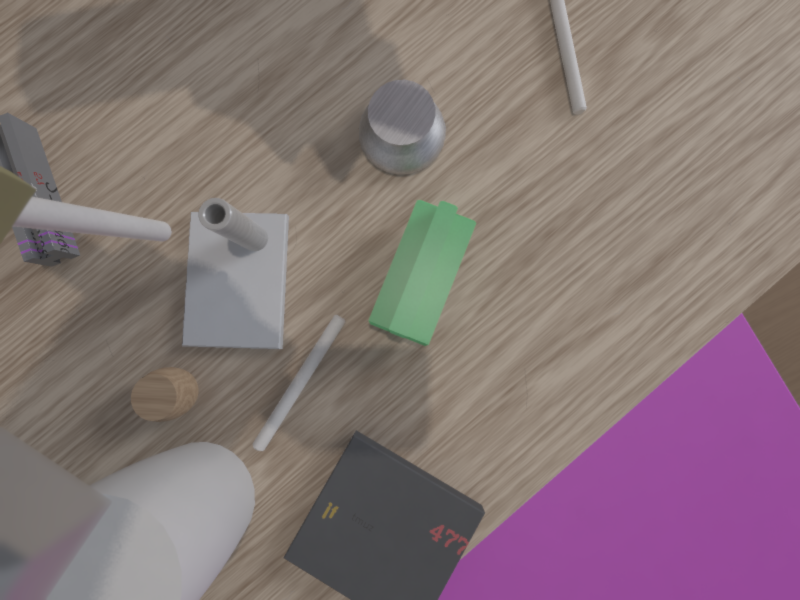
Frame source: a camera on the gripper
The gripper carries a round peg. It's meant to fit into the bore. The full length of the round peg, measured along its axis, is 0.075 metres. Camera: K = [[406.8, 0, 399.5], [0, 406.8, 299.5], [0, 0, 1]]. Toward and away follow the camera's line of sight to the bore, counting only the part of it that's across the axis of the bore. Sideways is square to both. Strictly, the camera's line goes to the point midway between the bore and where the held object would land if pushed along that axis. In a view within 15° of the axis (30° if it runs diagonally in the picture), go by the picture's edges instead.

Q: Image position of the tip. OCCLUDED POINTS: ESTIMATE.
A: x=162, y=231

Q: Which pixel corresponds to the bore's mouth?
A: x=214, y=213

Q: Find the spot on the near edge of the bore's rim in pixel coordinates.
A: x=223, y=218

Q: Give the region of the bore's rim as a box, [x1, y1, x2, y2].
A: [204, 203, 224, 223]

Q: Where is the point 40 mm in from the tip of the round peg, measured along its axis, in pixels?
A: x=64, y=217

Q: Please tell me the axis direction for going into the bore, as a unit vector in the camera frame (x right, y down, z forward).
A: [0.01, 0.07, 1.00]

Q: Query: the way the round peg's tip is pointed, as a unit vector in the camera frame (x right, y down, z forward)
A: [-0.03, -0.09, 1.00]

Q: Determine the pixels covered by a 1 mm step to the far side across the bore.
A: 2.5

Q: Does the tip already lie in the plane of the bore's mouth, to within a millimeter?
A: no

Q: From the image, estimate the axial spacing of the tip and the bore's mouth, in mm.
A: 26.5 mm

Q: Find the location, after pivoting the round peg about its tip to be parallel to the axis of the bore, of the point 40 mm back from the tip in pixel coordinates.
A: x=57, y=189

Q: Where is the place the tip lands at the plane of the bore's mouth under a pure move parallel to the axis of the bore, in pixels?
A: x=203, y=247

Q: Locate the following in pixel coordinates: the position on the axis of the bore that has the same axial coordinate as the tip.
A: x=176, y=190

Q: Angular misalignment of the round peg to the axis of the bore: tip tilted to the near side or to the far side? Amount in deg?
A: far side, 6.2°

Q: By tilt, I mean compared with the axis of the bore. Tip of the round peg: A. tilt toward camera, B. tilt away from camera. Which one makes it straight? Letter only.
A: A

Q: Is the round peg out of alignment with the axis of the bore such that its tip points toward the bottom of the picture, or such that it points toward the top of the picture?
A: up

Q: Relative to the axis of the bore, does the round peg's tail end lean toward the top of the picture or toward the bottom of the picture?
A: down

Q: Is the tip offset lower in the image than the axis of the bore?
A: yes

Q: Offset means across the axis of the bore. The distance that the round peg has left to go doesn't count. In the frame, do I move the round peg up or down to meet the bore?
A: up
